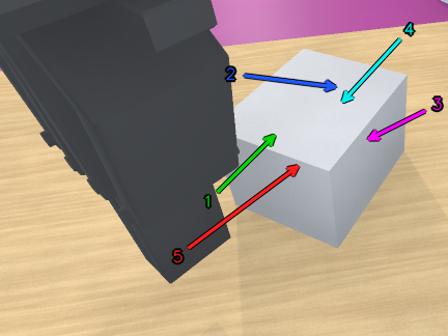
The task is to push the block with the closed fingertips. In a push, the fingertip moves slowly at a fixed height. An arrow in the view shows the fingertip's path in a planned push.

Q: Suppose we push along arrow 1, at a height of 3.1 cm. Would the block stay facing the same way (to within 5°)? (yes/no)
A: no
